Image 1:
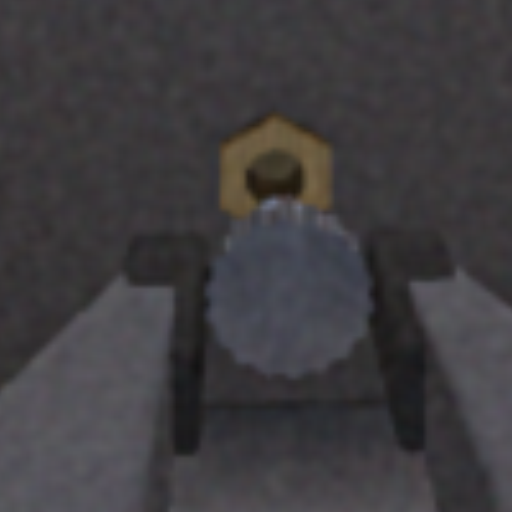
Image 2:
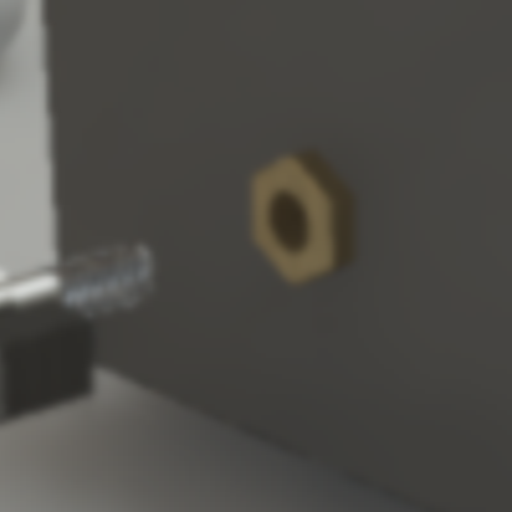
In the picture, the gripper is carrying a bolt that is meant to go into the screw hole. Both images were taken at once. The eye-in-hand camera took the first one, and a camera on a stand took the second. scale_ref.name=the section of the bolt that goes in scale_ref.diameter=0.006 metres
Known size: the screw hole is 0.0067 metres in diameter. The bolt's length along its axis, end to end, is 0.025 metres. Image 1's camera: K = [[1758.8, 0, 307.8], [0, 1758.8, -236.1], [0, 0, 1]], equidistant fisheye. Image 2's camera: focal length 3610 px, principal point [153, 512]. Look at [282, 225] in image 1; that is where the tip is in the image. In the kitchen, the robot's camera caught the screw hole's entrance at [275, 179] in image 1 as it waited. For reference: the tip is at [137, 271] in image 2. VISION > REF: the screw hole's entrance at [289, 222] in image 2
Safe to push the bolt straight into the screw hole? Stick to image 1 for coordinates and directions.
Yes. It's lined up and straight, so push it straight in.
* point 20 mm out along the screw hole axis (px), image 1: [279, 225]
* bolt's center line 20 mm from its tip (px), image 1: [287, 282]
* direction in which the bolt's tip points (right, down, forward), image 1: [-0.04, 0.00, 1.00]
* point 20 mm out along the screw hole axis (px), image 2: [133, 270]
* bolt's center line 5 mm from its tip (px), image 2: [97, 283]
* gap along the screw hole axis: 0.0196 m
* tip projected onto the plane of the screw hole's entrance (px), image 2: [290, 223]
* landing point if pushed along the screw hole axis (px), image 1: [277, 179]
